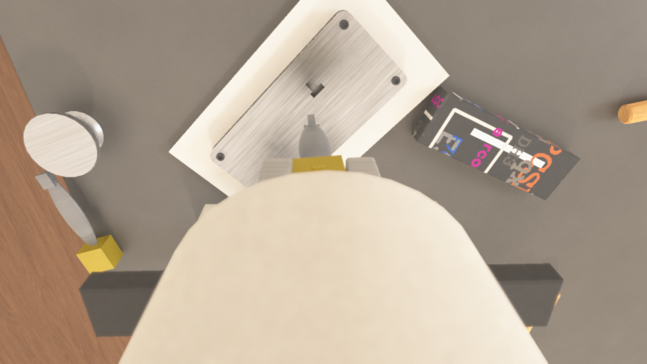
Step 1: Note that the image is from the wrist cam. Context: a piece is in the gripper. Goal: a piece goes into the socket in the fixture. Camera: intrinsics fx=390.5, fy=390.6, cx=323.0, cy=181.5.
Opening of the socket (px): (313, 87)
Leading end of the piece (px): (311, 121)
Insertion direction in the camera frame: [-0.05, -0.47, 0.88]
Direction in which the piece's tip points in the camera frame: [-0.07, -0.48, 0.87]
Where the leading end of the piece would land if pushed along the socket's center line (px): (310, 102)
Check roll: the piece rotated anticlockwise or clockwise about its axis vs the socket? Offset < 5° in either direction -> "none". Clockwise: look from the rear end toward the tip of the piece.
Clockwise
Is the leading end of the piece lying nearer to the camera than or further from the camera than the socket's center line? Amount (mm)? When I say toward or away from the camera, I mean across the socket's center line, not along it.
7.6 mm further
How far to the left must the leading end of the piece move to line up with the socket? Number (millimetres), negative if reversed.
-2.6
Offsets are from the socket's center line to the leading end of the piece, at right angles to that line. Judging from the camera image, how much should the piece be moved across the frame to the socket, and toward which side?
2.6 mm toward the right
